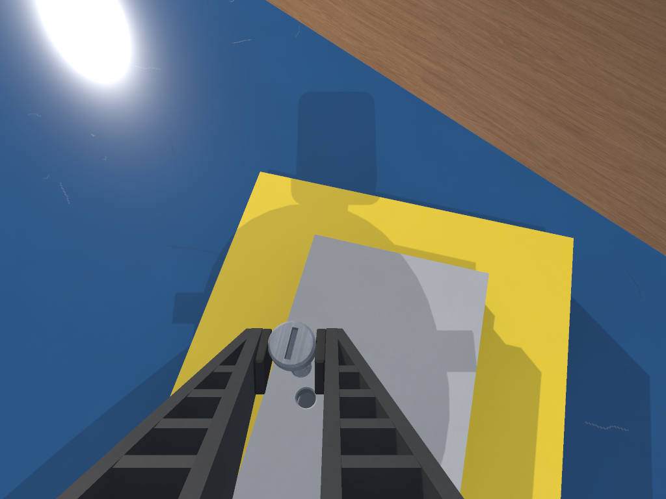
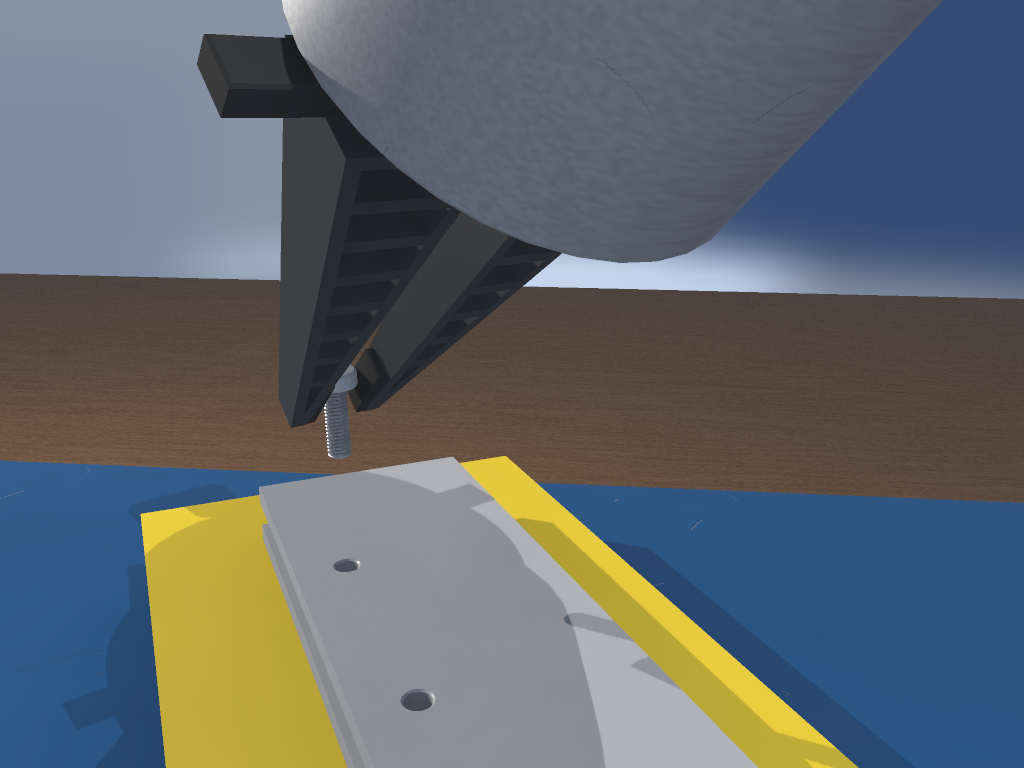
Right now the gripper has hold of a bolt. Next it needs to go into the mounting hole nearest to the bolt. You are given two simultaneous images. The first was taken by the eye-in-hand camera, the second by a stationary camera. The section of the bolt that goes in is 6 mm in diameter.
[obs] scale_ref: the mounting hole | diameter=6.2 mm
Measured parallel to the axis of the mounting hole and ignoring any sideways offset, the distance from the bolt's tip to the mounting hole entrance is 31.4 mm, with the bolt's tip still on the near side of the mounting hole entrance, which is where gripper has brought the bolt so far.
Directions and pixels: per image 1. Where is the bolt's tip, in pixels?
(301, 367)

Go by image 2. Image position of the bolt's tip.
(339, 453)

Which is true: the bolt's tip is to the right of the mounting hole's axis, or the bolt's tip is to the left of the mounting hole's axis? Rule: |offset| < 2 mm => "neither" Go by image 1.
neither

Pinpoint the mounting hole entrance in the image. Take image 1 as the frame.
(306, 398)

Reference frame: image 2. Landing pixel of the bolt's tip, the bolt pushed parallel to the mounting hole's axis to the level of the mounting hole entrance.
(345, 564)

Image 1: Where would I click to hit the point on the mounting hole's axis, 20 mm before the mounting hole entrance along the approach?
(303, 381)

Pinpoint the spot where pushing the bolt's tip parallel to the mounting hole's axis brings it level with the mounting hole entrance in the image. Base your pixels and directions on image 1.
(306, 395)

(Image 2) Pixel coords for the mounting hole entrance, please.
(347, 565)

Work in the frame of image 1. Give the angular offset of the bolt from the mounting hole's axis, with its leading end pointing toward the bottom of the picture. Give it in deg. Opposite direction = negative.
-3

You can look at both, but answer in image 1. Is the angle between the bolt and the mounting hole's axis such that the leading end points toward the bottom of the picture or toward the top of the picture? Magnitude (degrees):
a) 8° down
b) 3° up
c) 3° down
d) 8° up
b

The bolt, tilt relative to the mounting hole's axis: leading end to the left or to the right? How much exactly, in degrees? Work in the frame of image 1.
3° right

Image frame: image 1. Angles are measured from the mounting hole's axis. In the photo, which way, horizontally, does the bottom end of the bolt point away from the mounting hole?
Right

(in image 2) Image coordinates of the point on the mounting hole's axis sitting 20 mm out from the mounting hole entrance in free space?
(343, 496)

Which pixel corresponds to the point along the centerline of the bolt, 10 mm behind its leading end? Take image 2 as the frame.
(336, 417)

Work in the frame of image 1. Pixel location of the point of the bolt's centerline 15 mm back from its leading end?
(295, 352)

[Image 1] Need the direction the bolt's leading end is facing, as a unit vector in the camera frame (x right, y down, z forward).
[0.05, 0.45, 0.89]

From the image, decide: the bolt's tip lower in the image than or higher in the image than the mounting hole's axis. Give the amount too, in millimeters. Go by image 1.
0.8 mm higher

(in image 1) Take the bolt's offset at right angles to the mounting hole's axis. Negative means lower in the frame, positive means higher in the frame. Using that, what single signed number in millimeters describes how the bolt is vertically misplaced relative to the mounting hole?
+0.8 mm

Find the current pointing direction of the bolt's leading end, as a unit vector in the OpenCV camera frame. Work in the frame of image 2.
[0.00, 0.93, 0.37]

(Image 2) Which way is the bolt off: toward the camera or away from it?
Away from the camera, 0.7 mm.

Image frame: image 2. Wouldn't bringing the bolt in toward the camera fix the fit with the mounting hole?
Yes
